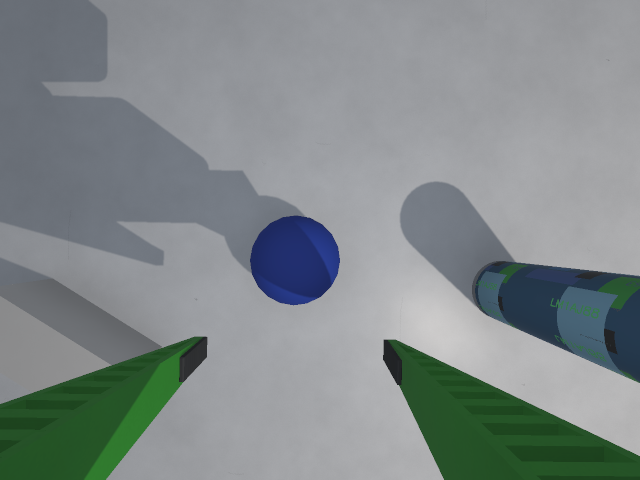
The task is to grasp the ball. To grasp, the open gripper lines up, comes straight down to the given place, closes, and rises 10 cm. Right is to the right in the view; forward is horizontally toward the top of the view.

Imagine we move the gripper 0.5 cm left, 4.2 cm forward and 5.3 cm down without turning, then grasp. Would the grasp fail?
No.

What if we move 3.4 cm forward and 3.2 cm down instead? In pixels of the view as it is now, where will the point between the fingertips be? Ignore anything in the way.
(299, 275)

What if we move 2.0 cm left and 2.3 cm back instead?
(258, 392)
